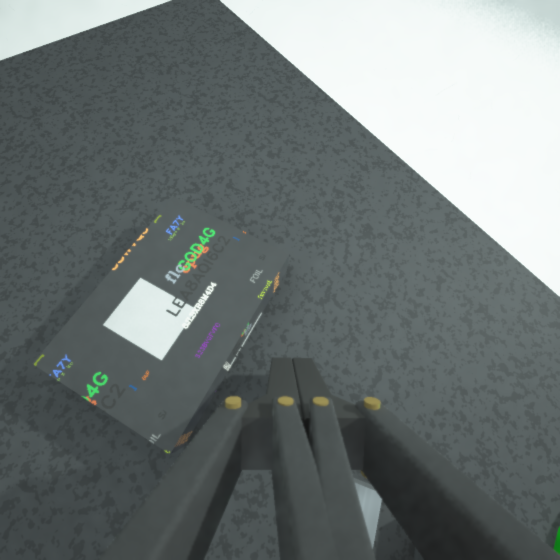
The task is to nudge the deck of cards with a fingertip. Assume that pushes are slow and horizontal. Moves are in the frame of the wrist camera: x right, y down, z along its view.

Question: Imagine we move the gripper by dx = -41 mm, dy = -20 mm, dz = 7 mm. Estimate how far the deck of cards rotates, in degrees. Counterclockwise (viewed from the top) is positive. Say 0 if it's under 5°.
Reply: 0
